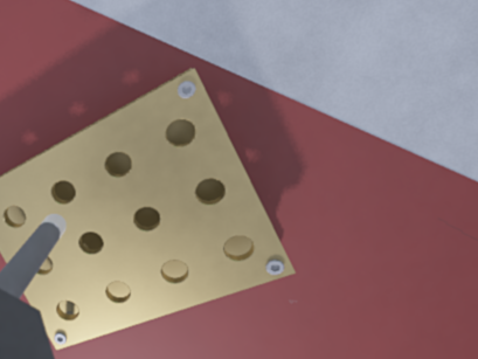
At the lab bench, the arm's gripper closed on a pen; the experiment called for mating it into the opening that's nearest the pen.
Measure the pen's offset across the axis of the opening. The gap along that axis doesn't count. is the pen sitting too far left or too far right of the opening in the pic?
too far right

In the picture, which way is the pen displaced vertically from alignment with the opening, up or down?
Down

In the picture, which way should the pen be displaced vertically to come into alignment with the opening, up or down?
Up

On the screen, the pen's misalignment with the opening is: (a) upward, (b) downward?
(b) downward
